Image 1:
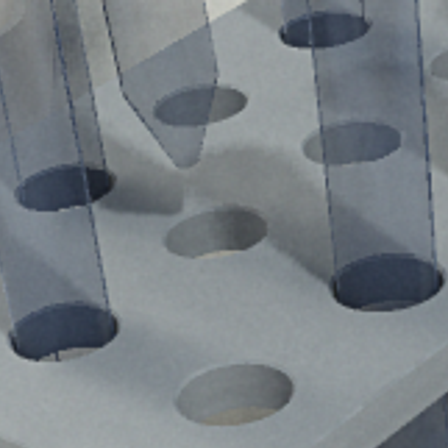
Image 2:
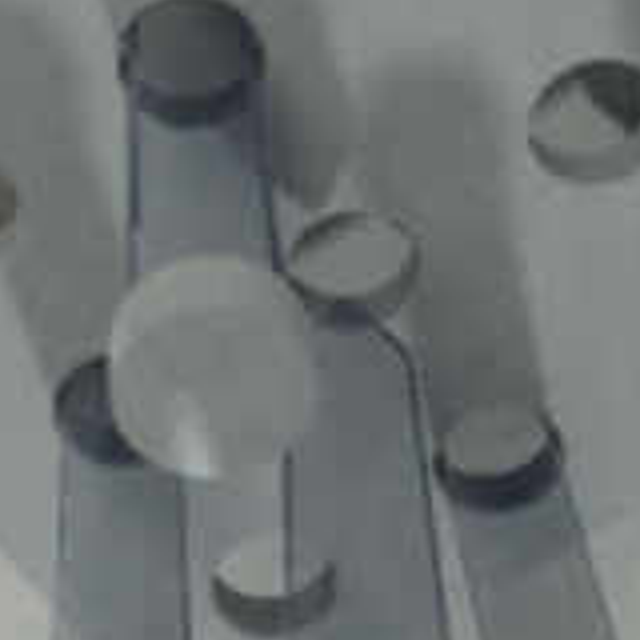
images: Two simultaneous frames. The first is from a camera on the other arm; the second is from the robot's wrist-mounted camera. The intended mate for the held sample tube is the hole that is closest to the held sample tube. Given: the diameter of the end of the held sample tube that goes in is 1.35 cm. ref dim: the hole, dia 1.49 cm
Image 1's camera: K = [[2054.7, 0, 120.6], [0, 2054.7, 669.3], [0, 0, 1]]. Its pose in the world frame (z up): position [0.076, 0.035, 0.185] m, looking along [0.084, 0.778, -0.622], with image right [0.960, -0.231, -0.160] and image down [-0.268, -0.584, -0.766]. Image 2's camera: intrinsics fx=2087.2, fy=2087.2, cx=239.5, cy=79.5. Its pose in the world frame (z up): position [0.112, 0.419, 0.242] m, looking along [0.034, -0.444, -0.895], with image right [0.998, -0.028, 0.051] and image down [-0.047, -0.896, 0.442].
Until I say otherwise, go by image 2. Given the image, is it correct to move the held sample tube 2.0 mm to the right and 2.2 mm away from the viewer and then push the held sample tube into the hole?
No. Tilt the held sample tube's rear end 3° to the right, pivoting on its tip. Then make that move, and guide it straight in.
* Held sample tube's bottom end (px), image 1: (186, 162)
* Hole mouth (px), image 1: (215, 231)
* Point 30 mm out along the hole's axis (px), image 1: (186, 30)
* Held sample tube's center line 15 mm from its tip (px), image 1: (166, 62)
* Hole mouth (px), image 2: (353, 272)
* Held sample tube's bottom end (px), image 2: (341, 311)
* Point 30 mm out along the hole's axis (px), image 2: (384, 436)
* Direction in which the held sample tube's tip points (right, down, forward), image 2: [0.00, -0.44, 0.90]
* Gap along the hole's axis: 10.5 mm
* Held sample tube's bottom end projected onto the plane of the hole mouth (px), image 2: (332, 258)
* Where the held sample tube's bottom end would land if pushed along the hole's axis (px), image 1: (197, 229)
